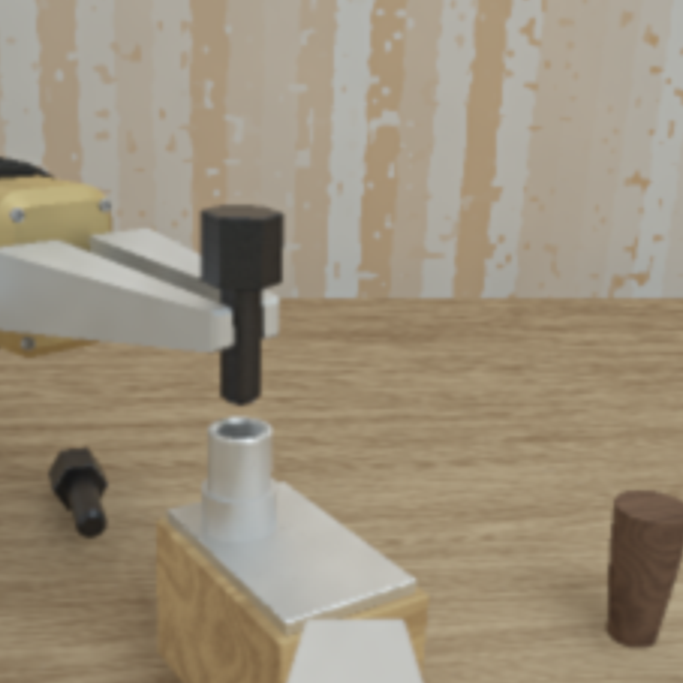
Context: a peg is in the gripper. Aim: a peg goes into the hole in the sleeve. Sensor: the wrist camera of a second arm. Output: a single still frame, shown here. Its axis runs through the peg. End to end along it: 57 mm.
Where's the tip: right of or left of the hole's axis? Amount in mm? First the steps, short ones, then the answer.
Tip at (240, 400), hole at (240, 428)
Gap along the axis ≈ 9.0 mm
Pushed straight in, it lands at (240, 428)
Its miss has a component of 0.0 px right
Scale that way ≈ 3.33 px/mm
Offset = 0.0 / 3.33 = 0.0 mm
Final answer: 0.0 mm
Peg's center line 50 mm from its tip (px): (241, 234)
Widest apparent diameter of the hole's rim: 48 px
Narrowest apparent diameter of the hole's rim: 18 px
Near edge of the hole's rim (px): (239, 437)
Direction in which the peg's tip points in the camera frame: [-0.05, 0.94, 0.33]
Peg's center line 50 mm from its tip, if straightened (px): (242, 234)
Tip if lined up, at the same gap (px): (240, 400)
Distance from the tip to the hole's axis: 0.0 mm
